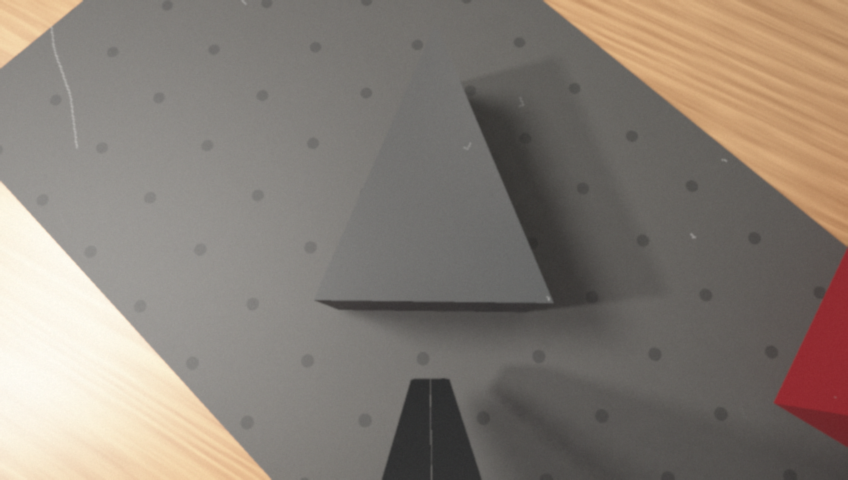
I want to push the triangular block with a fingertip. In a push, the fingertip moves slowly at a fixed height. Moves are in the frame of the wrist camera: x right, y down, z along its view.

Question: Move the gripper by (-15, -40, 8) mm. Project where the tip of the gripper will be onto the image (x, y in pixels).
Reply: (384, 256)

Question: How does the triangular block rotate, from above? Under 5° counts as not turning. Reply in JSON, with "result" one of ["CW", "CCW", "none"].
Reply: {"result": "CW"}
